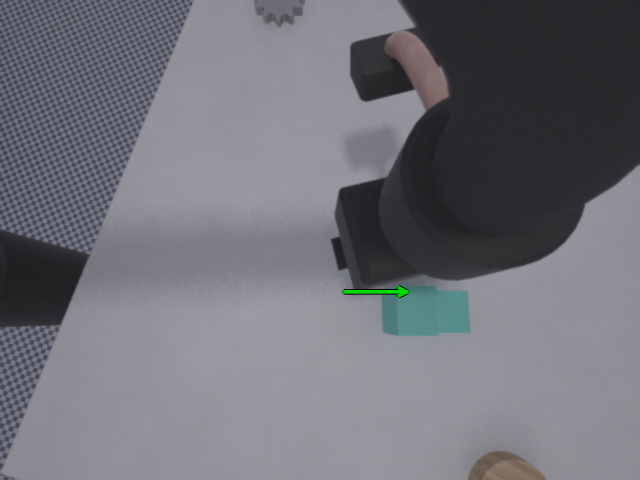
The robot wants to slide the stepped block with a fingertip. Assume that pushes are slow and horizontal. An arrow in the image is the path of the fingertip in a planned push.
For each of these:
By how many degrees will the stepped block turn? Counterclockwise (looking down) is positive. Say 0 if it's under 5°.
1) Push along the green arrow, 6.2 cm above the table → -13
